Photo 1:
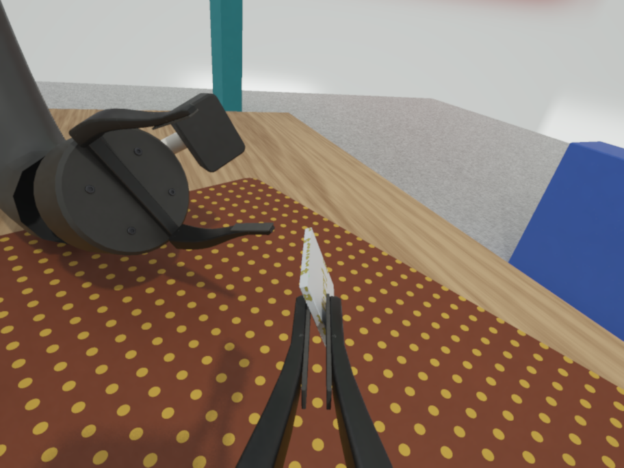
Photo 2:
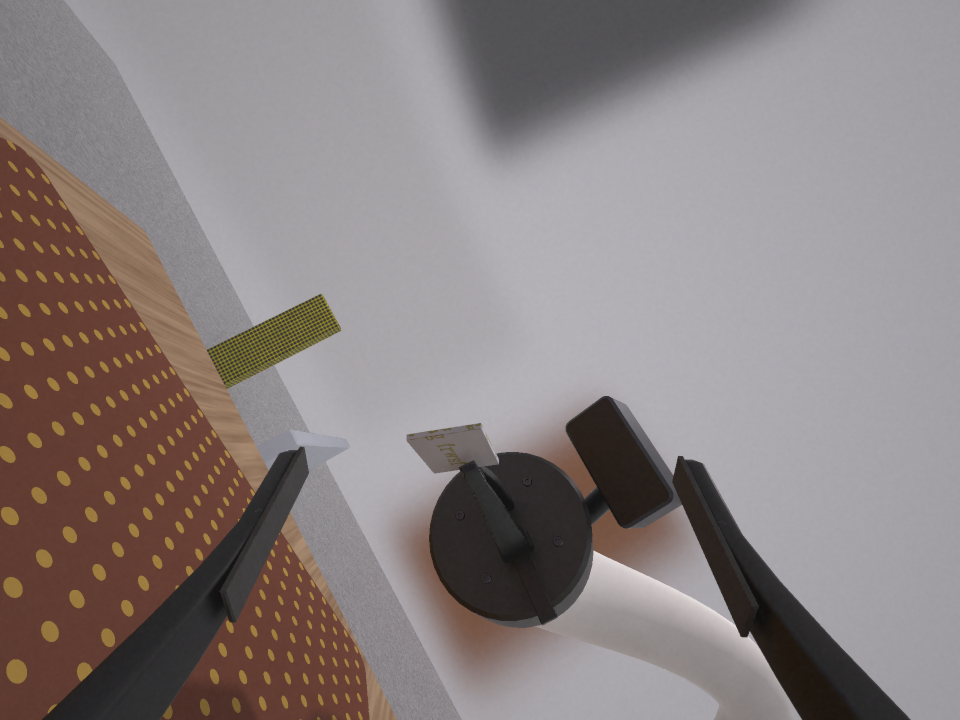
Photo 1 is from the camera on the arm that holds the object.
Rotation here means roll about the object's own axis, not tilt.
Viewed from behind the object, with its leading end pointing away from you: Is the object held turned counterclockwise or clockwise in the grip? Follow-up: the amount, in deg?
Counterclockwise, 19°
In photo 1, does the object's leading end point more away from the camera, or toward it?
Away
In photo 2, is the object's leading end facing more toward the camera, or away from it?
Toward
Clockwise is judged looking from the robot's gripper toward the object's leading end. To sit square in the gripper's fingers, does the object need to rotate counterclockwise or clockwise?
Clockwise
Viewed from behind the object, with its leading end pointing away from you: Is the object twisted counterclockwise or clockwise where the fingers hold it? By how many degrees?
Counterclockwise, 19°
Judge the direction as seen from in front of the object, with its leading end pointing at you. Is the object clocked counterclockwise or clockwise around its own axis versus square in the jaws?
Clockwise
